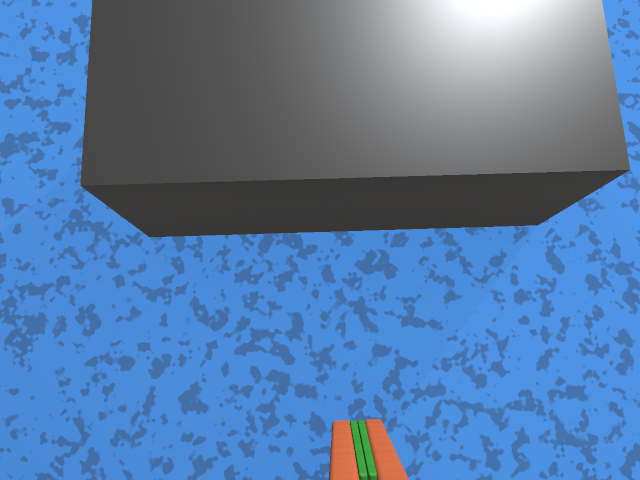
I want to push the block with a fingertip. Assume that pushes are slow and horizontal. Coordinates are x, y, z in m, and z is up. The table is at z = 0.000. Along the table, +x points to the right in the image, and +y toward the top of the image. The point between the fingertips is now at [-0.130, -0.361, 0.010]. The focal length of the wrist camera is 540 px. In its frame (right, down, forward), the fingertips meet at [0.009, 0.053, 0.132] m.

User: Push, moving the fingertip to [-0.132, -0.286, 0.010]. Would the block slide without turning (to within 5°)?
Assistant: Yes
